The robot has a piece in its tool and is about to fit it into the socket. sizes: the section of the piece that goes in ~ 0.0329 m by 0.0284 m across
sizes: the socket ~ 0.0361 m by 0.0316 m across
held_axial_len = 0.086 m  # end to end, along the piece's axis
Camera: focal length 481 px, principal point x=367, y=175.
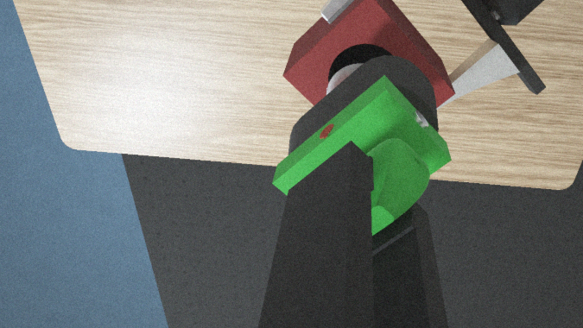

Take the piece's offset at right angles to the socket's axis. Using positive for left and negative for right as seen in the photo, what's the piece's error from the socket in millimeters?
+1.9 mm

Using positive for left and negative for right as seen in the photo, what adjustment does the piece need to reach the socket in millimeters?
-1.9 mm

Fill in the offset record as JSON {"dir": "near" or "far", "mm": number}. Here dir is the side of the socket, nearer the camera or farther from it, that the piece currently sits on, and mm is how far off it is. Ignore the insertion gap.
{"dir": "far", "mm": 2.1}
